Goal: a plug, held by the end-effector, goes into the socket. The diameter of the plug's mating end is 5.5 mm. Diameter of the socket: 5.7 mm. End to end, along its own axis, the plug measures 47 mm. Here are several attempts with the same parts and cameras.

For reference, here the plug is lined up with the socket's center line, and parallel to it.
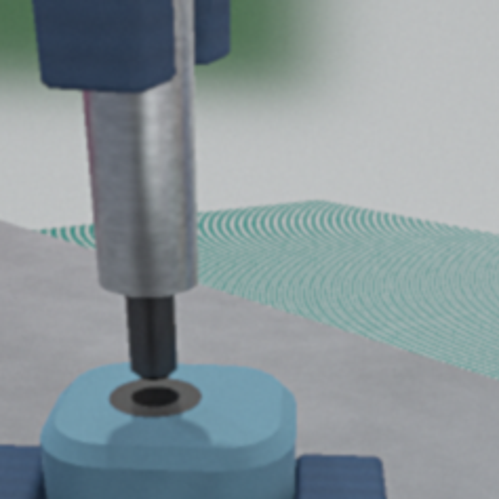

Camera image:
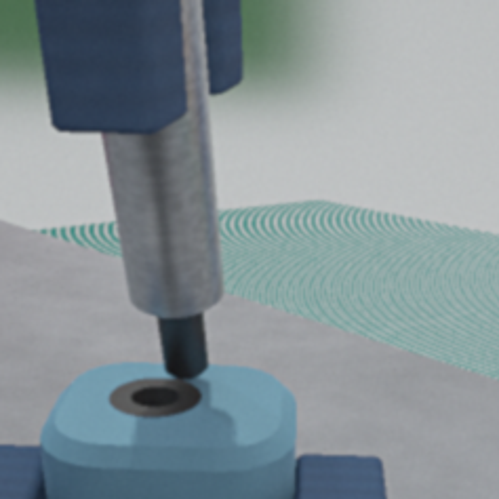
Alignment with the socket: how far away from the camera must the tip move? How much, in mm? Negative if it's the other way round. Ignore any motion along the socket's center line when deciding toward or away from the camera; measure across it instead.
-4.9

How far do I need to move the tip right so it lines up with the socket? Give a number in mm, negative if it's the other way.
-3.9

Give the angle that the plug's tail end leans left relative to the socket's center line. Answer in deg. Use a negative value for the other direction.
+4.6

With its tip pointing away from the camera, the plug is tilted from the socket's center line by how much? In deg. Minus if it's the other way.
+12.2
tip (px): [187, 370]

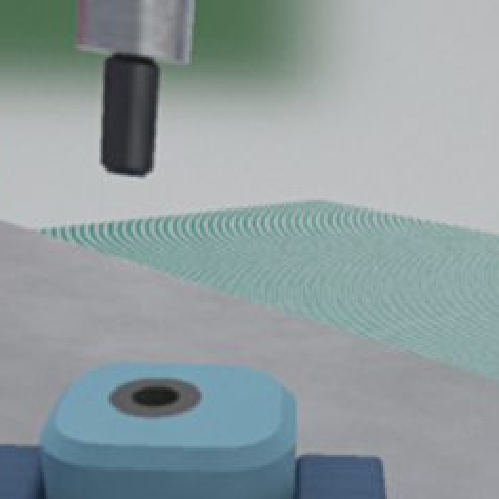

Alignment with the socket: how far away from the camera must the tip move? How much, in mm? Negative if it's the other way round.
-0.5

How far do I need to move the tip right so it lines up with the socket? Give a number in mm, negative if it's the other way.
+1.7

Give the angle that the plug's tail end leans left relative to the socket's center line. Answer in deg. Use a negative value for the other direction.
-7.2

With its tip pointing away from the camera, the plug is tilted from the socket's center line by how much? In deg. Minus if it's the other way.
-8.2
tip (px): [126, 174]

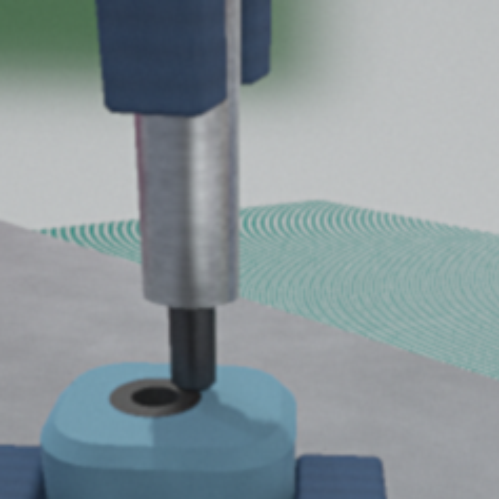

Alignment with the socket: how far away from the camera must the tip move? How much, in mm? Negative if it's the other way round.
-1.0

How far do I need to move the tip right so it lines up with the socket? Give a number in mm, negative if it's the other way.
-4.5

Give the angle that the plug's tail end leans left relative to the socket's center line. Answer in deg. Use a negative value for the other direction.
-0.4

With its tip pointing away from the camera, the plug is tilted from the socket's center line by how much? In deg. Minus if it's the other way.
-4.0
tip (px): [193, 386]

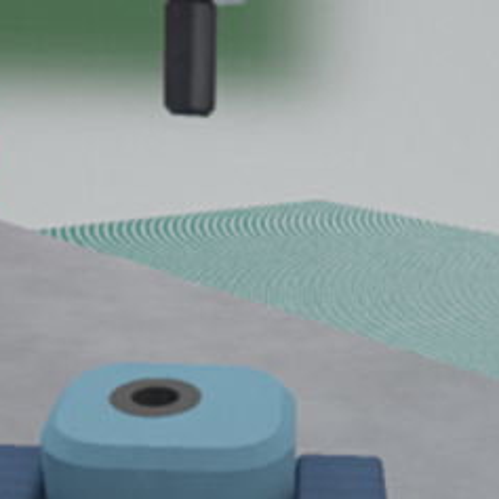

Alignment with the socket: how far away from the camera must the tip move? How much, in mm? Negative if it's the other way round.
-5.2

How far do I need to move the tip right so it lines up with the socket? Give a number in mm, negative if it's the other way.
-5.0

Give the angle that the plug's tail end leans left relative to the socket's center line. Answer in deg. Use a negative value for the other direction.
-3.0

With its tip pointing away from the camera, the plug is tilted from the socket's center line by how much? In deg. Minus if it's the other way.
-9.2
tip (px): [189, 116]

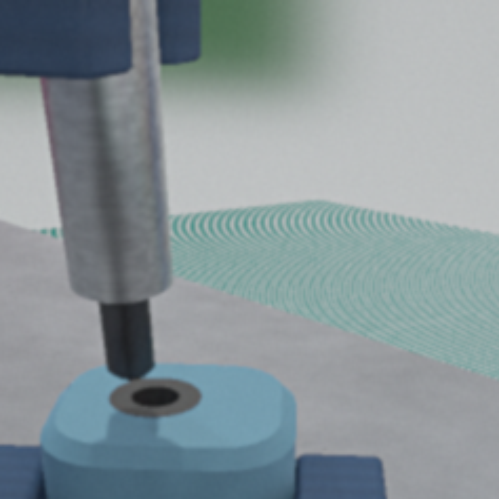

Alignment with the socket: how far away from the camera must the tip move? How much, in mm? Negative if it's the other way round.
+1.5

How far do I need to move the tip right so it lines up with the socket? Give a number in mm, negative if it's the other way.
+2.5

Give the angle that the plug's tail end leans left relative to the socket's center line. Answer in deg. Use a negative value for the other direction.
+1.7

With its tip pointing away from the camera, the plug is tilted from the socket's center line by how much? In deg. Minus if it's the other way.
+5.9
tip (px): [131, 371]

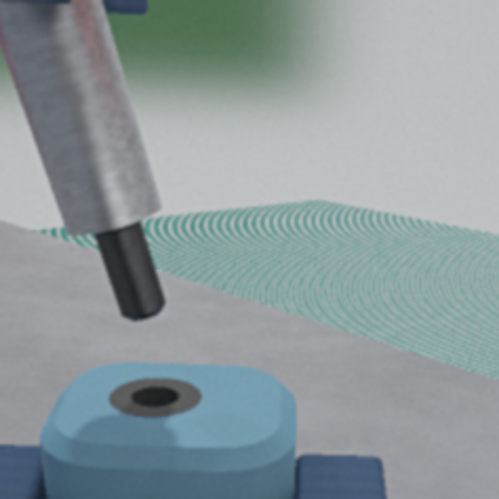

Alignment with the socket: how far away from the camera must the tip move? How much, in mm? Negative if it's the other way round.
-3.8

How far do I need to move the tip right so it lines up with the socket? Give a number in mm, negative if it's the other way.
+0.6

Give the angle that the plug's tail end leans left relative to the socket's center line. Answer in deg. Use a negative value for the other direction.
+14.5

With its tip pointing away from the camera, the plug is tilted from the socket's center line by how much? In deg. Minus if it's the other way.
-5.1
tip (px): [145, 315]

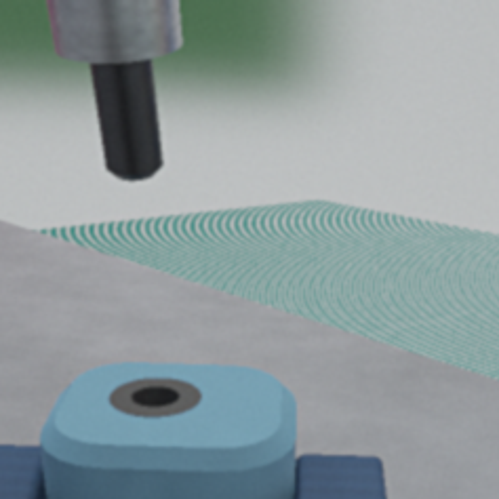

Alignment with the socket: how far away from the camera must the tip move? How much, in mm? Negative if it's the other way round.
+7.2

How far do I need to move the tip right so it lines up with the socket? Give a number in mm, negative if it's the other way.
+0.7

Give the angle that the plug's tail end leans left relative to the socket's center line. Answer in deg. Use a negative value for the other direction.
+4.0

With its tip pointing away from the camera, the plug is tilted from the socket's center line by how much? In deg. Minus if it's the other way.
+7.5
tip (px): [135, 174]
